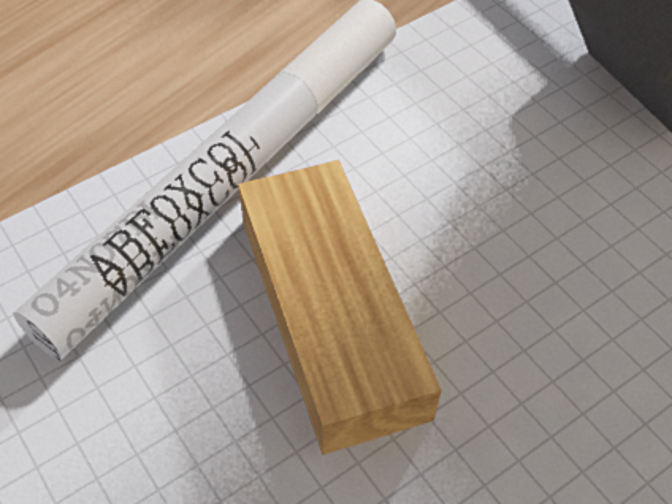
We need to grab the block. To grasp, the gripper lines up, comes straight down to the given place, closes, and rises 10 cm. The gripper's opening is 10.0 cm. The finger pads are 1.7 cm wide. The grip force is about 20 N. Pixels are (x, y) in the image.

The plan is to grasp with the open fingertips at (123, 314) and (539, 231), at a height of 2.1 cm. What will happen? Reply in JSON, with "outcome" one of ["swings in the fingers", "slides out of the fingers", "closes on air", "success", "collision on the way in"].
{"outcome": "closes on air"}
